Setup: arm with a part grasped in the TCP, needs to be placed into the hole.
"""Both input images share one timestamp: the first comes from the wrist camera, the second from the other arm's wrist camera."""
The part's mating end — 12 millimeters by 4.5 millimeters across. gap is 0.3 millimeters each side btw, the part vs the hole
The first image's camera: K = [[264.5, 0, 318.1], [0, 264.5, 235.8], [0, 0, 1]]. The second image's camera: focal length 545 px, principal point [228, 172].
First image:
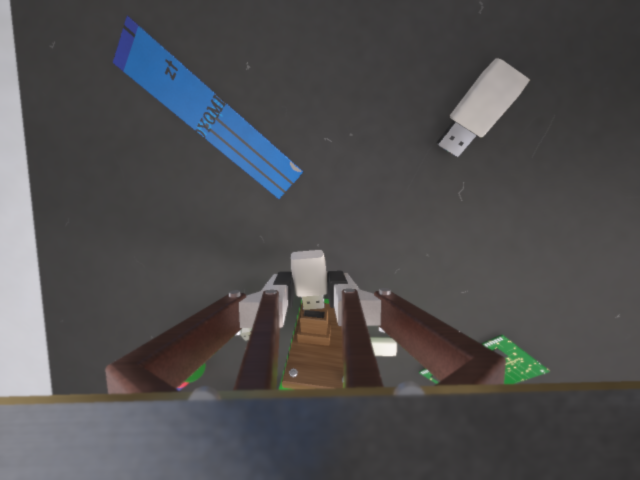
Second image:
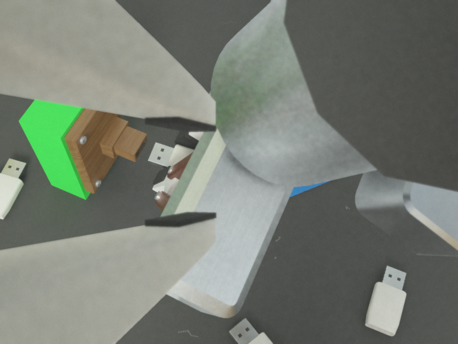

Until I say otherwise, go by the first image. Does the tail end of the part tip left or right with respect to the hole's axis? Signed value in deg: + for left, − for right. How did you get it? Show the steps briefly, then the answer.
Tip at [314, 306]
30 mm back along its center line: [308, 266]
If it were straight, that would be at [312, 266]
The difference has a component of 4.2 px left
At about 1.92 px/mm, that's 4.2 / 1.92 = 2.2 mm
Its tail end leans asin(2.2 / 30) = 4° that way, so its tip points right
Answer: 4
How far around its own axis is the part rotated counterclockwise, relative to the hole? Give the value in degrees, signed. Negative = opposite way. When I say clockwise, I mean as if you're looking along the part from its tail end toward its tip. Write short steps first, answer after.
Across its tip, its midline runs from [303, 307] to [324, 305]
Matched to the hole, that would run from [304, 305] to [324, 306]
So it's rolled about 9° counterclockwise
Answer: 9
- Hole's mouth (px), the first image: [314, 314]
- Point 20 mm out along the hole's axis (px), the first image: [313, 290]
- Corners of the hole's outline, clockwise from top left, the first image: [304, 309], [324, 311], [323, 318], [303, 316]
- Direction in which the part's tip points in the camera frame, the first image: [0.09, 0.84, 0.54]
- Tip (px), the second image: [151, 152]
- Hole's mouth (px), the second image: [141, 148]
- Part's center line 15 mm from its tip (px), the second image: [176, 160]
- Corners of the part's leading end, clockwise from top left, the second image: [155, 141], [156, 145], [148, 163], [147, 160]
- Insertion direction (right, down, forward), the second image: [-0.92, -0.37, 0.15]
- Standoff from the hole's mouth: 7.0 mm
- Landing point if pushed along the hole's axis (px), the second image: [141, 148]
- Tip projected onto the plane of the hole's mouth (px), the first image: [314, 314]
